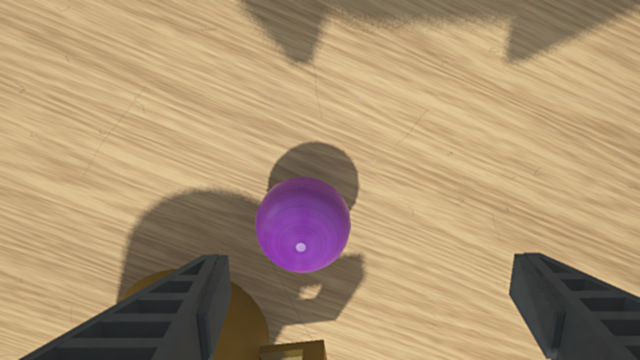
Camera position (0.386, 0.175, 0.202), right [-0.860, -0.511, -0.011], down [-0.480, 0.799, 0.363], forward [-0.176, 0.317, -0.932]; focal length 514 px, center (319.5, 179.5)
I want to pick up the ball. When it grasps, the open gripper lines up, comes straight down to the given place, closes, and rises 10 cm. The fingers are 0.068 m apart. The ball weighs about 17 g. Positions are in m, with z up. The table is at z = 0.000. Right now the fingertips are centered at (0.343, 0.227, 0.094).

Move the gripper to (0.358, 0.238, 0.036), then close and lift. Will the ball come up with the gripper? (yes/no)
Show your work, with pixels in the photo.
Open fingertips: (205, 190) and (399, 188)
Their height above the table: 0.036 m
Way in: clear.
Between the pads: nothing. They close 0.007 m short of it.
Answer: no
